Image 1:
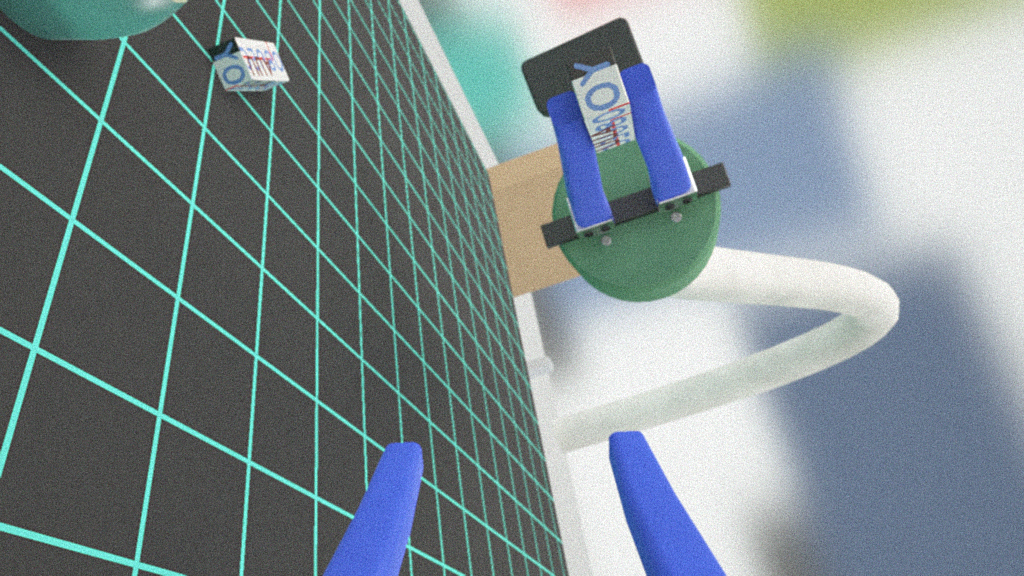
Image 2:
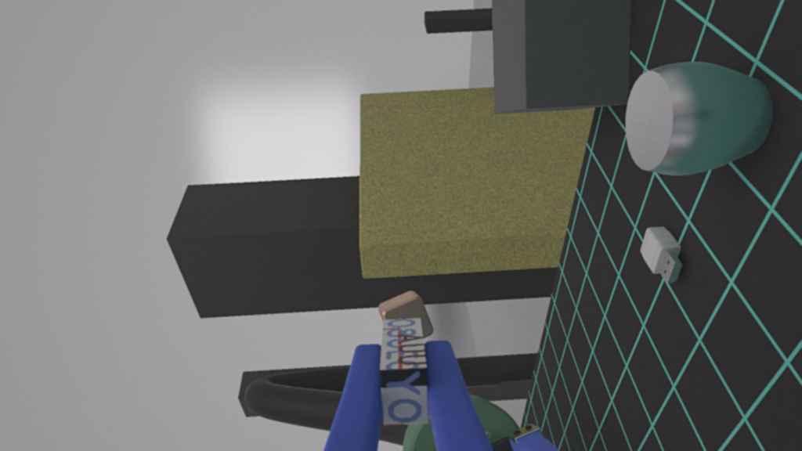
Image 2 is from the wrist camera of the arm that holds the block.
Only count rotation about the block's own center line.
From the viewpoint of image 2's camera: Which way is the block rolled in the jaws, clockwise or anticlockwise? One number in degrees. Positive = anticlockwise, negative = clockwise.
0
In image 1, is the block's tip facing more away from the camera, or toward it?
Toward
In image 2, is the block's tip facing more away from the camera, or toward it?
Away
